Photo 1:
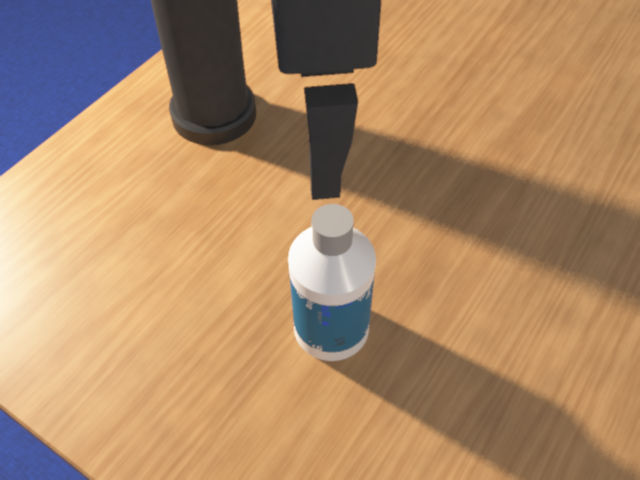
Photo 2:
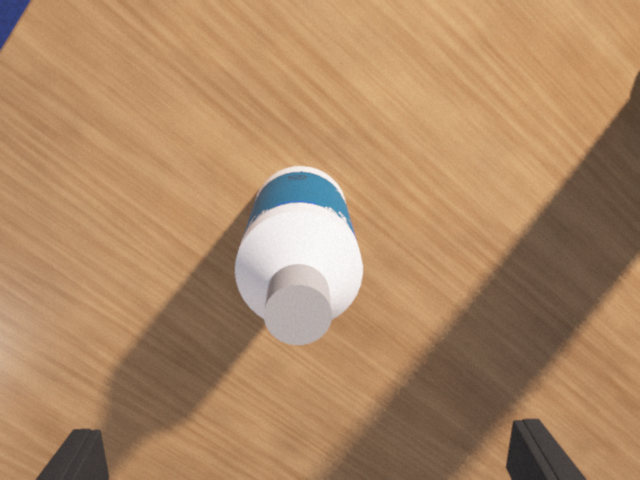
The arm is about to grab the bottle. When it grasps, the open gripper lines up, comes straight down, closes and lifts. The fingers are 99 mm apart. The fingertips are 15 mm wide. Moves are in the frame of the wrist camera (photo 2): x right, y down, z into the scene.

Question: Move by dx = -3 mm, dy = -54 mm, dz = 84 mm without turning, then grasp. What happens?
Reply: The fingers miss it, and close on air.
